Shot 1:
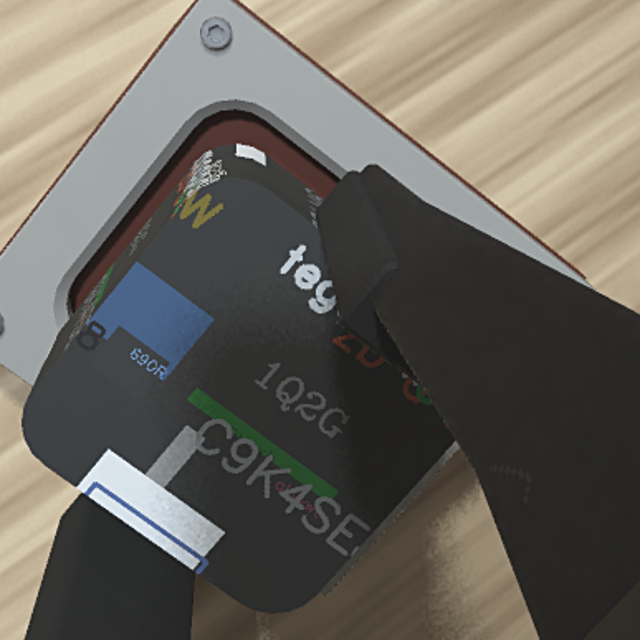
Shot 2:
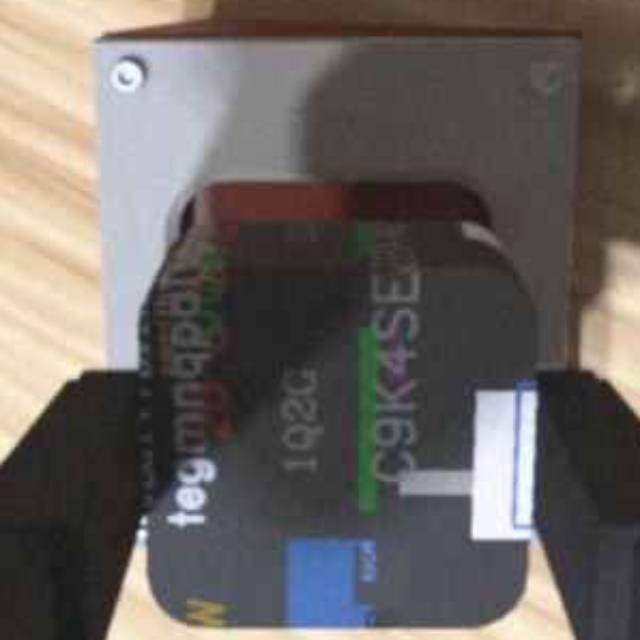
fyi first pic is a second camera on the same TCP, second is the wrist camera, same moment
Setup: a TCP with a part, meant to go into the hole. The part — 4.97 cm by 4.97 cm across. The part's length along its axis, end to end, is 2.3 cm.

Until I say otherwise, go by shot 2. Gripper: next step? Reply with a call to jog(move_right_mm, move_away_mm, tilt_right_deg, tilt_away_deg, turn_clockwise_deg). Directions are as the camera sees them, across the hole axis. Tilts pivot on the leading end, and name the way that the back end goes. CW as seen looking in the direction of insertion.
jog(0.2, 0.3, 0, 0, 0)
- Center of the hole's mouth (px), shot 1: (249, 294)
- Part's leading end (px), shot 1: (253, 343)
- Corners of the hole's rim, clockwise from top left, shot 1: (224, 90), (456, 270), (273, 481), (45, 316)
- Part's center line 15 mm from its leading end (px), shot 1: (253, 381)
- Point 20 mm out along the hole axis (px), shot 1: (250, 334)
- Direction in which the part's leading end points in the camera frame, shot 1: [0.00, -0.22, 0.98]
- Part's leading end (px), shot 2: (336, 387)
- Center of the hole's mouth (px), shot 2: (335, 335)
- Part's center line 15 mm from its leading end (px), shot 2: (337, 428)
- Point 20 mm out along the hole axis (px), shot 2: (337, 379)
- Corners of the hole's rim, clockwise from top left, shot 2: (175, 182), (497, 182), (487, 480), (183, 480)
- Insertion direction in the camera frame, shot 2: [0.00, -0.22, 0.97]
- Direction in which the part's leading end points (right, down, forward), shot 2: [0.00, -0.23, 0.97]
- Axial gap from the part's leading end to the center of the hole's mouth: 24 mm
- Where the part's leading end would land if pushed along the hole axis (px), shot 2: (334, 334)
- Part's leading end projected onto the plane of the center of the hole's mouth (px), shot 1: (251, 294)
